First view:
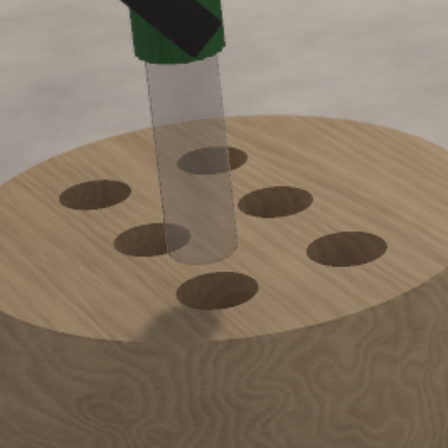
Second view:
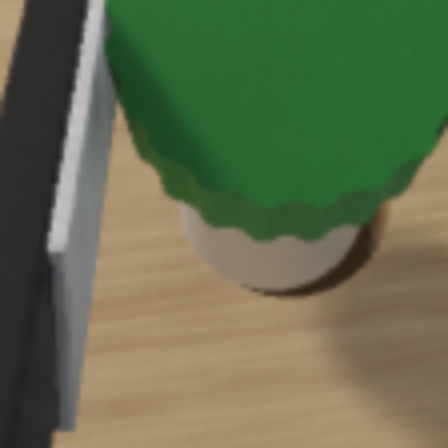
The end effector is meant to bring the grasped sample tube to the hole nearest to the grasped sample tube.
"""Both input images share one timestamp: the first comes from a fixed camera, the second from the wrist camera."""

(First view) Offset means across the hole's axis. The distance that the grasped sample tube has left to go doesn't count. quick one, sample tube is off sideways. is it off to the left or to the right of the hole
to the left
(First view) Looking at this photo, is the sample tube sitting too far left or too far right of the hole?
It's sitting too far left.
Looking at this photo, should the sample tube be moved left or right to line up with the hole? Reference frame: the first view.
It should be moved right.
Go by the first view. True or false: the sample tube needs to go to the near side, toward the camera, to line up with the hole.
True
